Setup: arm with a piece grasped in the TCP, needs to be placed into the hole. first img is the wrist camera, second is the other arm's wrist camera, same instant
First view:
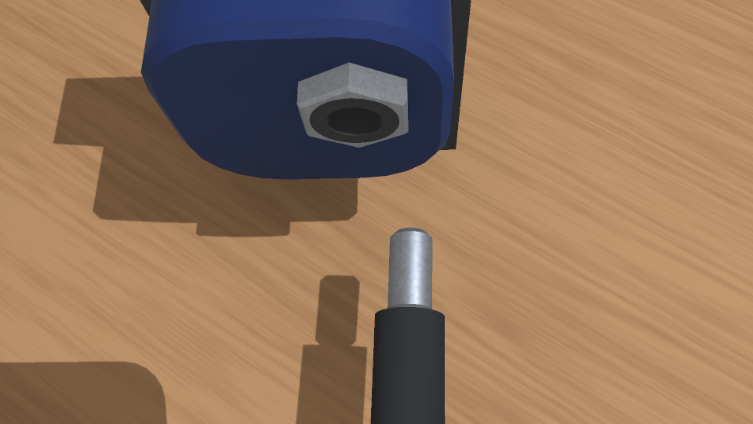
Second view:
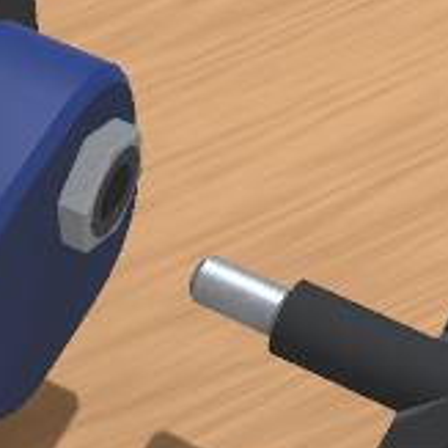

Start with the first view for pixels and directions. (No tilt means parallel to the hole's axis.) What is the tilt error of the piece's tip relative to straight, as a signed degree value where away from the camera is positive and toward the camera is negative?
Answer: +2°
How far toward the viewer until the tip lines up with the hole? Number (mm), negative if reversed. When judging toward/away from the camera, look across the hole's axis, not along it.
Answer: 18.2
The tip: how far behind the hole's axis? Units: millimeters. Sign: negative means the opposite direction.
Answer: 18.2
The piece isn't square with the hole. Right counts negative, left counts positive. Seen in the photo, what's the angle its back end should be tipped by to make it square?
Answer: -2°
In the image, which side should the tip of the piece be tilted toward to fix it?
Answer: Left
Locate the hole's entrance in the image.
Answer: (354, 121)
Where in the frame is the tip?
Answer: (411, 233)
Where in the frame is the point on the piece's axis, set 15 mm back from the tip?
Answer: (409, 348)
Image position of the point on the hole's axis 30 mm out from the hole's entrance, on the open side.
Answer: (348, 408)
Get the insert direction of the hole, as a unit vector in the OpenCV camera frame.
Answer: [0.01, -0.93, 0.37]
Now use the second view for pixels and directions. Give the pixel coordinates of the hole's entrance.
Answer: (115, 192)
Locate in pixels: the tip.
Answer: (197, 275)
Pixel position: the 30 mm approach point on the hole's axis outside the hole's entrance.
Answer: (393, 312)
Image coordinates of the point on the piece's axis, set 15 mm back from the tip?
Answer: (320, 331)
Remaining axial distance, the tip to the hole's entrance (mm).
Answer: 6.2 mm
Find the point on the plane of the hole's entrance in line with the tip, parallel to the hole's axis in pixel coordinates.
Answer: (147, 253)
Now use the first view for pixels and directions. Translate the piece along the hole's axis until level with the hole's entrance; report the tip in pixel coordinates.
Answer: (410, 189)
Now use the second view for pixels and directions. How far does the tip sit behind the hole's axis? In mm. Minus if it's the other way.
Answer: 18.9
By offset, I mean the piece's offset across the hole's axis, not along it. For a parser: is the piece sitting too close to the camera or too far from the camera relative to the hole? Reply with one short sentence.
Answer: It is too far from the camera.
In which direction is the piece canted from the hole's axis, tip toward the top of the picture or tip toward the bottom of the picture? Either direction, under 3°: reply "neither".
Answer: neither
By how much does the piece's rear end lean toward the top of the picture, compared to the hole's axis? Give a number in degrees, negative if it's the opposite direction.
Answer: -1
